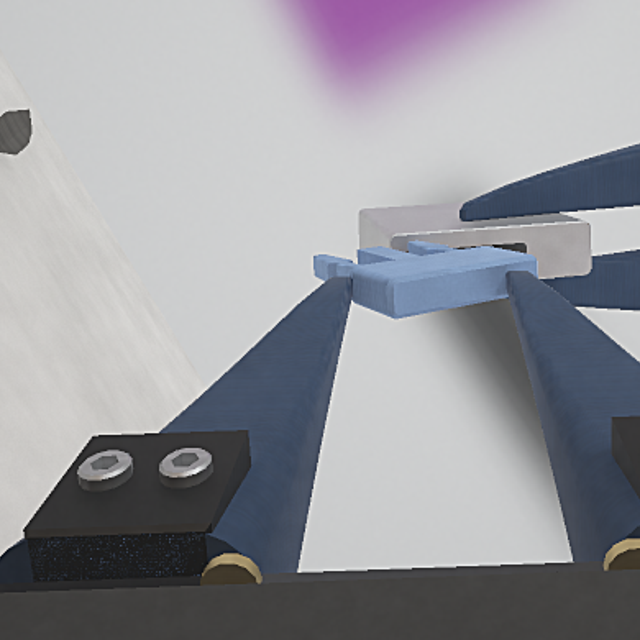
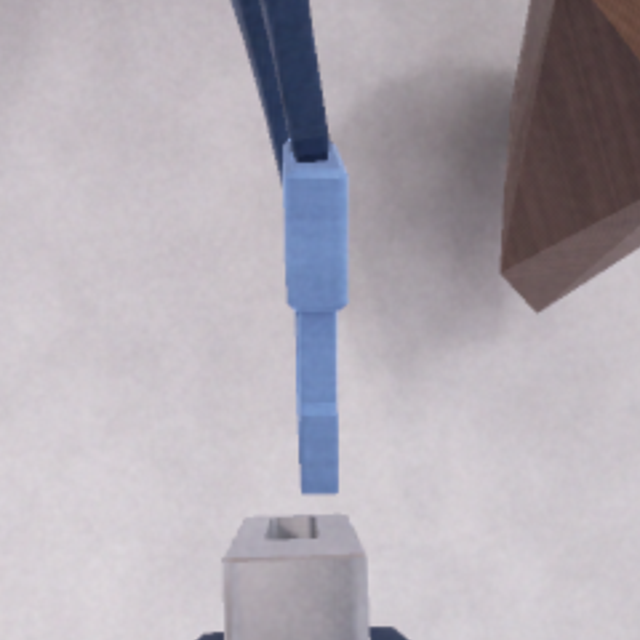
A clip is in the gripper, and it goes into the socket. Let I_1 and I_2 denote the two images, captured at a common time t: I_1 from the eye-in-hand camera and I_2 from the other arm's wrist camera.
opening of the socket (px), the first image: x=466, y=258
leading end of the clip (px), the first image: x=368, y=258
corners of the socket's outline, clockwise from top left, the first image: x=403, y=251, x=526, y=242, x=527, y=265, x=404, y=276
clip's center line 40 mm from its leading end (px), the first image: x=452, y=281
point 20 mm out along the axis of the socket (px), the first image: x=487, y=272
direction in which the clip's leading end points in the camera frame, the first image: [-0.52, -0.03, 0.85]
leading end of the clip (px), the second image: x=316, y=458
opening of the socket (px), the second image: x=292, y=527
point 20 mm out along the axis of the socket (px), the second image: x=287, y=377
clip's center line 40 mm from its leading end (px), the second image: x=312, y=199
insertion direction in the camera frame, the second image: [0.03, 1.00, 0.02]
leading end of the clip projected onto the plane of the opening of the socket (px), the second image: x=317, y=510
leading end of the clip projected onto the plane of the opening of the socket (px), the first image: x=363, y=252
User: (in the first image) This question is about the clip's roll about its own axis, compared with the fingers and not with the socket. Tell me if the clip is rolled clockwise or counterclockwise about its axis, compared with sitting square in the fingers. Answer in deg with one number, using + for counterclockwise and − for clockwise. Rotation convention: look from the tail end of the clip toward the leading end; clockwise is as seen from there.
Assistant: 1
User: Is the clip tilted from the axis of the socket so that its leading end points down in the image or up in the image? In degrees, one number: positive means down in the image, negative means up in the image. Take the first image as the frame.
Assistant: 1
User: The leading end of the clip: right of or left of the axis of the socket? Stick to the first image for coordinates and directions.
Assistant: left
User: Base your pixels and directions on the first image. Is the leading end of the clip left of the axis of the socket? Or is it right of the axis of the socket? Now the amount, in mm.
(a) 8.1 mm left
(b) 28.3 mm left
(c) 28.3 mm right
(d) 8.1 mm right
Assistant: b
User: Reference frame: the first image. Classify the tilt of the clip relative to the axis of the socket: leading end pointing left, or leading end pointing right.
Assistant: left
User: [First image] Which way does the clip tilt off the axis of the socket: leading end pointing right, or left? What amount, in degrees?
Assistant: left, 18°
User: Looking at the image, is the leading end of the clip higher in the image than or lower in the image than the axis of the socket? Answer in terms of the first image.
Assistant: higher
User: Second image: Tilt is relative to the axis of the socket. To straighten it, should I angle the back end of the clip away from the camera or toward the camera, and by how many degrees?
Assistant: Away from the camera, 18 degrees
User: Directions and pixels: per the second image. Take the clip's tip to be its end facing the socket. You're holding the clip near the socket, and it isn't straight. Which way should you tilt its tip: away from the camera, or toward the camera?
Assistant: toward
